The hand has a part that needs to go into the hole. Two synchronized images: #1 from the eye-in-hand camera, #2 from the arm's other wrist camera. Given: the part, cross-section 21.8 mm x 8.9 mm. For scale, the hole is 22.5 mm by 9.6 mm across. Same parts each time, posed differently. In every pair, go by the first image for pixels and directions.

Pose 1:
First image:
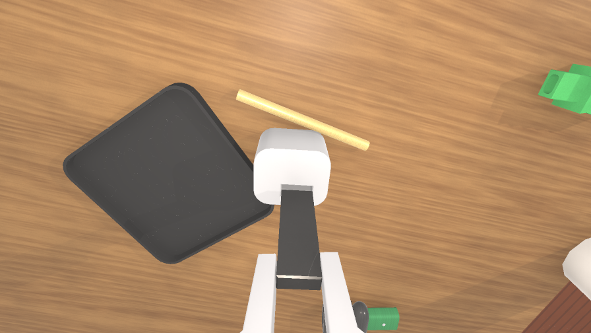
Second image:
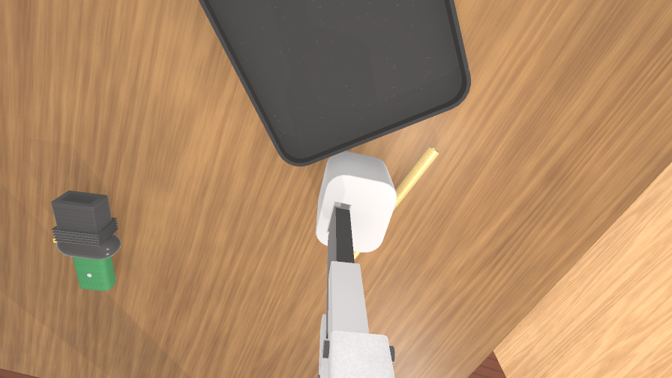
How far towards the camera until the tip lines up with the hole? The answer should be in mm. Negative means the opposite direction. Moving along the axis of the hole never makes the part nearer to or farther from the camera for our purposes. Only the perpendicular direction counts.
0.0

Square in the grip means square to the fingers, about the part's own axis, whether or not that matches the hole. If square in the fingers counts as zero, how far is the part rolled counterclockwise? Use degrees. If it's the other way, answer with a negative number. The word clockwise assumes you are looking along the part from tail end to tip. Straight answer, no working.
-5

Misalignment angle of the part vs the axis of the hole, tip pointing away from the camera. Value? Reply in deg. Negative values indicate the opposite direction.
0

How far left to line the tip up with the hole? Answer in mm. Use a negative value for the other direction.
0.0

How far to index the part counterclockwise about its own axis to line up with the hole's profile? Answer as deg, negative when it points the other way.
0

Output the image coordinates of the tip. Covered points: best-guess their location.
[296, 195]

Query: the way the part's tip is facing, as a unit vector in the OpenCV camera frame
[-0.01, -0.45, 0.89]

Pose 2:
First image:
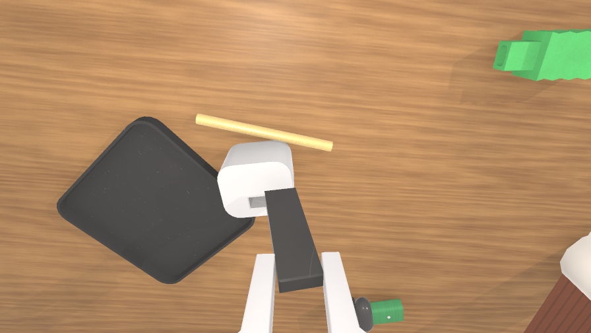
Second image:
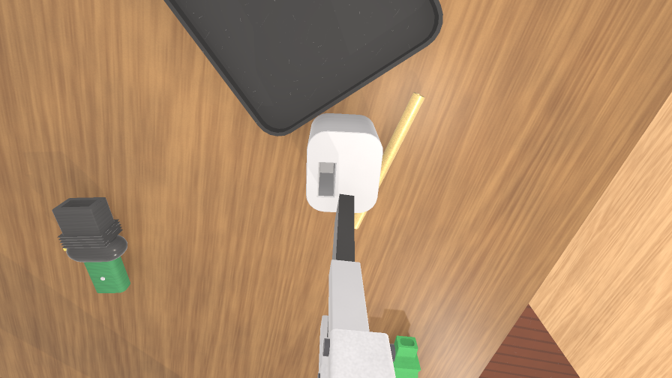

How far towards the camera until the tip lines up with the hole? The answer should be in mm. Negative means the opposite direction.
-14.4

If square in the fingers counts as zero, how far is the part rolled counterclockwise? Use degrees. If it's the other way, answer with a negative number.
0

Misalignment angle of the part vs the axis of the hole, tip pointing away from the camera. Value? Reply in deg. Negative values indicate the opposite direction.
0

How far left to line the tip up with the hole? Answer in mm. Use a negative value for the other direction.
10.9

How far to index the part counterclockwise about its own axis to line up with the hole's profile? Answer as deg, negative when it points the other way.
5

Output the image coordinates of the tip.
[280, 193]

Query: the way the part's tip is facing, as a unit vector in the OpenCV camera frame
[-0.18, -0.46, 0.87]

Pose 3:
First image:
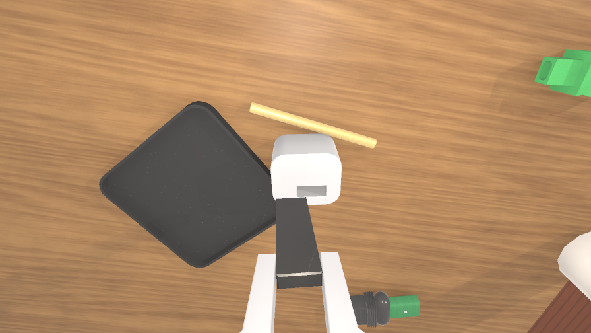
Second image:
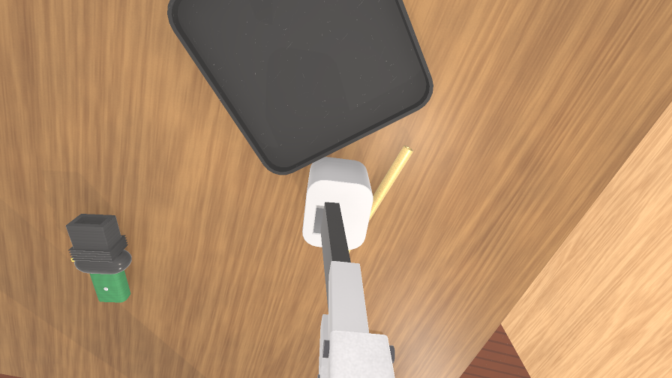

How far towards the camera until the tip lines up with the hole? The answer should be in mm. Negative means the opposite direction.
-4.1

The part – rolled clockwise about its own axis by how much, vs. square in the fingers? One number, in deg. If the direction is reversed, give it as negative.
0

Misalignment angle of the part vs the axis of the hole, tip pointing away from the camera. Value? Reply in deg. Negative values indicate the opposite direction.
5

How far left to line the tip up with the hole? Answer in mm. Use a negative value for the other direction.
-16.0

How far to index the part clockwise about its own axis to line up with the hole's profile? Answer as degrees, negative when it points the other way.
0

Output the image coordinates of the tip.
[291, 202]

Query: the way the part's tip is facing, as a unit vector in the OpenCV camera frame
[-0.07, -0.36, 0.93]
